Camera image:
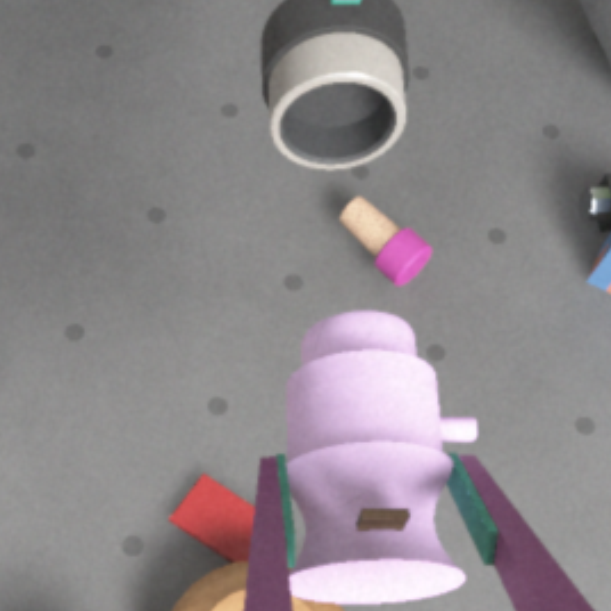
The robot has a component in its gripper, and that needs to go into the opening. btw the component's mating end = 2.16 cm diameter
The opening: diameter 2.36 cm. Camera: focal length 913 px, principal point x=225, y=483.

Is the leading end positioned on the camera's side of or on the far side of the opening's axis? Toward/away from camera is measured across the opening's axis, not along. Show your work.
Leading end at x=356, y=338, opening at x=337, y=125
Gap along the axis ≈ 55.8 mm
Pushed straight in, it lands at x=342, y=105
Its miss has a component of 19.6 px towards the camera
Scale that way ≈ 3.3 px/mm
Offset = 19.6 / 3.3 = 5.9 mm
Answer: Camera's side
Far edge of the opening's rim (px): x=339, y=161
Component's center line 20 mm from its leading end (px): x=362, y=434
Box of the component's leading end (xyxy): [303, 311, 411, 363]
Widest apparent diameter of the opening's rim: 109 px
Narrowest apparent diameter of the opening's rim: 75 px
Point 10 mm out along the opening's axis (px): x=339, y=163
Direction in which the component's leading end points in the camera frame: [-0.01, -0.94, 0.34]
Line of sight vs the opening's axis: 49°
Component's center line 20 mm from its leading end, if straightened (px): x=362, y=434
